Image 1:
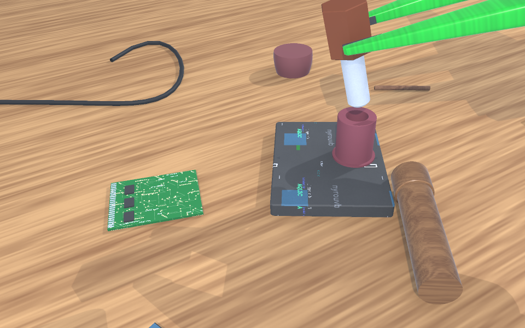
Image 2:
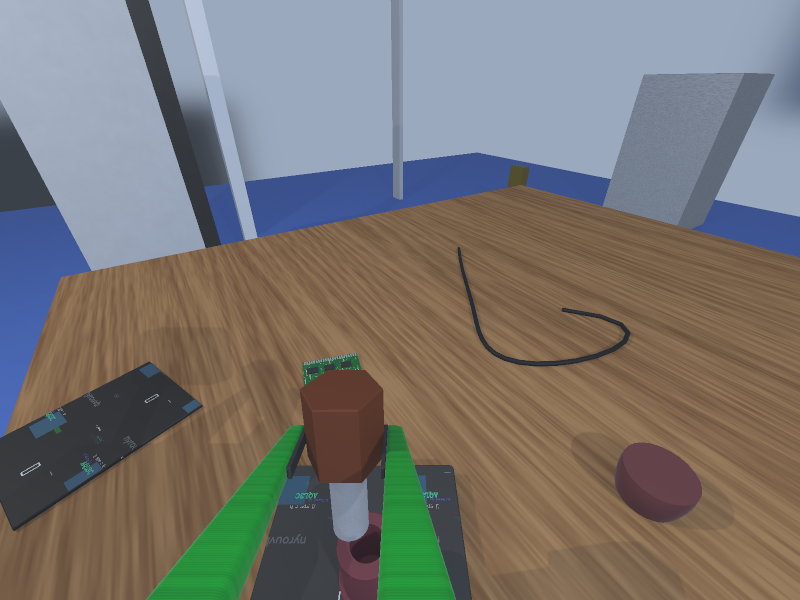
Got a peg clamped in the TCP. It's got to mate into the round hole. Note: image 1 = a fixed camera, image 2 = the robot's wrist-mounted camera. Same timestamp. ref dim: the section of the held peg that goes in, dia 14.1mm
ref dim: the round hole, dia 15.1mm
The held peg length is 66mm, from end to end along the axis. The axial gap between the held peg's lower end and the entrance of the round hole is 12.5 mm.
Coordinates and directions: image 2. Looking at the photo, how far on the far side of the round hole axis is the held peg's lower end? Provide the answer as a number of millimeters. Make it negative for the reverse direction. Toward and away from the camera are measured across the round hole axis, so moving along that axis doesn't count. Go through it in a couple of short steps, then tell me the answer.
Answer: Image 2: tip at (351, 527), round hole at (367, 542)
Image 1: tip at (359, 103), round hole at (357, 115)
Let g be the gap along the axis, d the offset away from image 2's camera, and s the offset to the right in image 2
s ≈ -5.5 mm
In image 2 it looks 6.2 mm out along the axis: 0.4 g + 0.92 d + 0.04 s = 6.2
In image 1 it looks 8.0 mm out along the axis: 0.87 g - 0.19 d + 0.46 s = 8.0
Solving: g = 12.4 mm, d = 1.6 mm
Answer: 1.6
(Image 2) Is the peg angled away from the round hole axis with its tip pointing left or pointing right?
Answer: Left
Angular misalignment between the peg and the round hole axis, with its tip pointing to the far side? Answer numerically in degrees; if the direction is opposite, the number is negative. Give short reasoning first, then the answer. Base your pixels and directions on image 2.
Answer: If it were straight, the peg would be seen about 26° from end-on
It's seen about 38° from end-on
Its top leans 38 - 26 = 12° to the far side, so its tip points to the near side
Answer: -12
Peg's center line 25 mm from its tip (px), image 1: (353, 68)
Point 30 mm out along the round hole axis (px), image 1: (361, 74)
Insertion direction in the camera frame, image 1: [0.04, 0.81, 0.59]
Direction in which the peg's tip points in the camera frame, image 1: [0.25, 0.79, 0.56]
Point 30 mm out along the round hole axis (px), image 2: (363, 505)
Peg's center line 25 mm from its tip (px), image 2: (348, 480)
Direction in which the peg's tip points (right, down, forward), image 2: [0.00, 0.94, 0.34]
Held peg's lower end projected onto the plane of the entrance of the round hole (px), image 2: (353, 542)
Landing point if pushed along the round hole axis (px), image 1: (357, 120)
